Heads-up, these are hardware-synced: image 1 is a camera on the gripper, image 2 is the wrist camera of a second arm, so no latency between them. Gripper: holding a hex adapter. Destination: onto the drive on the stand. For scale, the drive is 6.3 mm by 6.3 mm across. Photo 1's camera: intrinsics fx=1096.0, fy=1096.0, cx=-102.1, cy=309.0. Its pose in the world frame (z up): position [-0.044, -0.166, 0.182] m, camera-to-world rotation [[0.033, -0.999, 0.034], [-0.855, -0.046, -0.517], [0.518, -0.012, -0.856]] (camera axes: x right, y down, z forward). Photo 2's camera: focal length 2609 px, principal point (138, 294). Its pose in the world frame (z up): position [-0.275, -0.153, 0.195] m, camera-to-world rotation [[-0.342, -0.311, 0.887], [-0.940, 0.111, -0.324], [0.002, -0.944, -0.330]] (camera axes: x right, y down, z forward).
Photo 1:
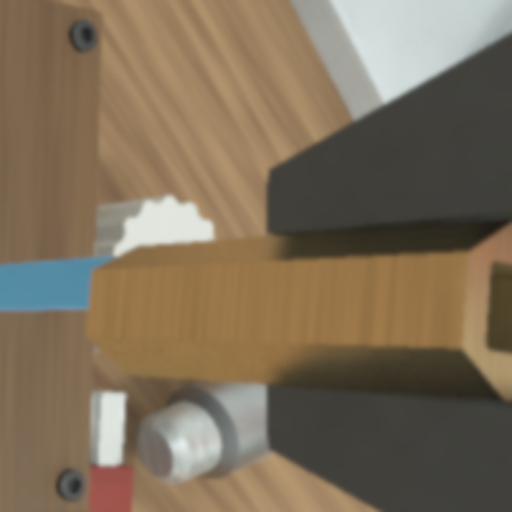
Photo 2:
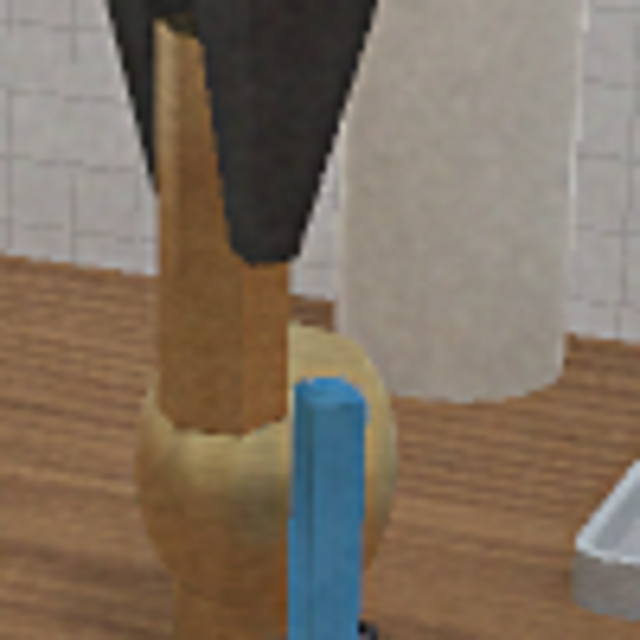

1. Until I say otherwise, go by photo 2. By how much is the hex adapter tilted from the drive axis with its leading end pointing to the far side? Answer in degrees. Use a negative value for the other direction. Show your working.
Leading end at (221, 413)
20 mm back along its center line: (223, 232)
If it were straight, that would be at (224, 231)
The difference has a component of 0.9 px to the near side
At about 3.01 px/mm, that's 0.9 / 3.01 = 0.3 mm
Its rear end leans asin(0.3 / 20) = 1° that way, so its leading end points to the far side
=> 1
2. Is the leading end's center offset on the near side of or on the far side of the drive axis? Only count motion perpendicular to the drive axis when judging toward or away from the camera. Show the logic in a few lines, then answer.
Photo 2: leading end at (221, 413), drive at (329, 384)
Photo 1: leading end at (129, 309), drive at (222, 277)
Let g be the gap along the axis, d the offset away from photo 2's camera, and s the offset to the right in photo 2
s ≈ -11.4 mm
In photo 2 it looks -3.4 mm out along the axis: 0.93 g + 0.36 d + 0.01 s = -3.4
In photo 1 it looks 3.0 mm across the axis (down is positive): -0.88 d + 0.48 s = 3.0
Solving: g = 0.2 mm, d = -9.6 mm
=> near side
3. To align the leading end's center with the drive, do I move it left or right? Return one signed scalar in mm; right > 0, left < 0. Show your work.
Leading end at (221, 413), drive at (329, 384)
Gap along the axis ≈ 0.2 mm
Pushed straight on, it lands at (221, 415)
Its miss has a component of 107.5 px left
Scale that way ≈ 9.4 px/mm
Offset = 107.5 / 9.4 = 11.4 mm
=> 11.4
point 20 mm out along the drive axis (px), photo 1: (376, 270)
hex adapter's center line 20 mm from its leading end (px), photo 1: (278, 309)
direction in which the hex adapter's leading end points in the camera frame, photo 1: [-0.51, 0.00, 0.86]
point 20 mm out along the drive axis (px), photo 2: (334, 208)
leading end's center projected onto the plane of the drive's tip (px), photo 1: (128, 309)
